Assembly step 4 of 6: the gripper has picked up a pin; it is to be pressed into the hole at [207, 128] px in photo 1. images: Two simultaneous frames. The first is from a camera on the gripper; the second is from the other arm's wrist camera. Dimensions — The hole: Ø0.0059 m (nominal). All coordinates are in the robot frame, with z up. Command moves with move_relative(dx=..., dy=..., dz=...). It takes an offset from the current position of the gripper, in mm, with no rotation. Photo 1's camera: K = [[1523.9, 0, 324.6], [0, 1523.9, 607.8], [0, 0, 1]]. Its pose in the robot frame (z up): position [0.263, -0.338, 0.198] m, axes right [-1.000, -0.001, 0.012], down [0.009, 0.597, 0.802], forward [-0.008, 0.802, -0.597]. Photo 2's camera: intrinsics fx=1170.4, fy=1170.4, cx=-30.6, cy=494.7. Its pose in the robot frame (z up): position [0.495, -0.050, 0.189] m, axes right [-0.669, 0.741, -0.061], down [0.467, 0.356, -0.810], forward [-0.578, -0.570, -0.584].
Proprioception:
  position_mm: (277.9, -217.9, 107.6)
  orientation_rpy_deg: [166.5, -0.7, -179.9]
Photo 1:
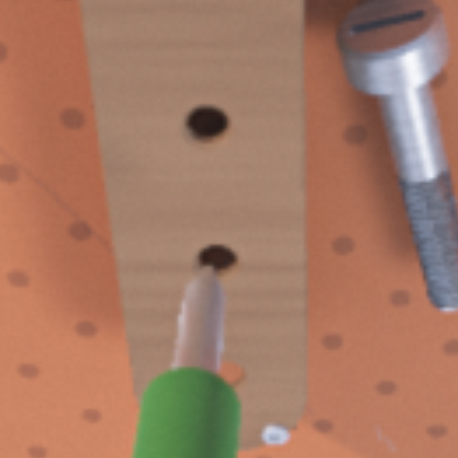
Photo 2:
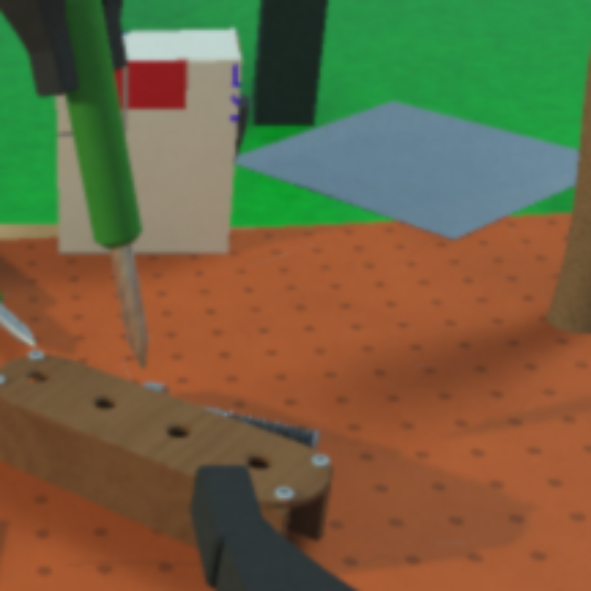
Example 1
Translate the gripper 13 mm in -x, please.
move_relative(dx=-13.0, dy=0.0, dz=0.0)

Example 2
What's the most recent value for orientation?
[166.5, -0.7, -179.9]

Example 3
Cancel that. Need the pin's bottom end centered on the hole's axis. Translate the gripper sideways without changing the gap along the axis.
move_relative(dx=-0.1, dy=-12.1, dz=0.0)
